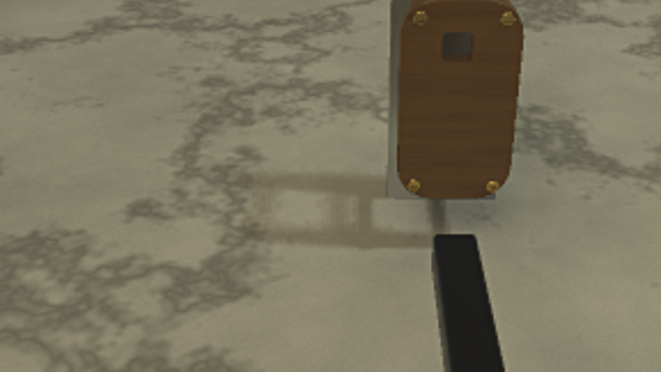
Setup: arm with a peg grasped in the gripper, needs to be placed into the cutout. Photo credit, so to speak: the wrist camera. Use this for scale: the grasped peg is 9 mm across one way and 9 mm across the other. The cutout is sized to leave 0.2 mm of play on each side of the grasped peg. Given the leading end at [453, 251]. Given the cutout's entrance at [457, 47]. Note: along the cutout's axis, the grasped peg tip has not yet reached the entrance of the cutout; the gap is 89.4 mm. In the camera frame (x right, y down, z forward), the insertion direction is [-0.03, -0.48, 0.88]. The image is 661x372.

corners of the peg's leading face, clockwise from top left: [435, 235], [474, 235], [471, 267], [433, 267]
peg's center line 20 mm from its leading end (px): [463, 311]
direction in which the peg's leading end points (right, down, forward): [-0.03, -0.44, 0.90]
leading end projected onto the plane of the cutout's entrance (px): [425, 73]
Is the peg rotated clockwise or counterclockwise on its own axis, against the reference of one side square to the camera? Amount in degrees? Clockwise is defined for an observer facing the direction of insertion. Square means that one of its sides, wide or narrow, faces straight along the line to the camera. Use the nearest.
clockwise, 11 degrees
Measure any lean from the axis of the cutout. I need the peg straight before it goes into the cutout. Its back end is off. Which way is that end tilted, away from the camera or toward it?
Toward the camera.
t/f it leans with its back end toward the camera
true
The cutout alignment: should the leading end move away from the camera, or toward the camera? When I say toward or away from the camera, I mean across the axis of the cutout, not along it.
toward
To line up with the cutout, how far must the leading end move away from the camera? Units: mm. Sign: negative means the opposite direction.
-6
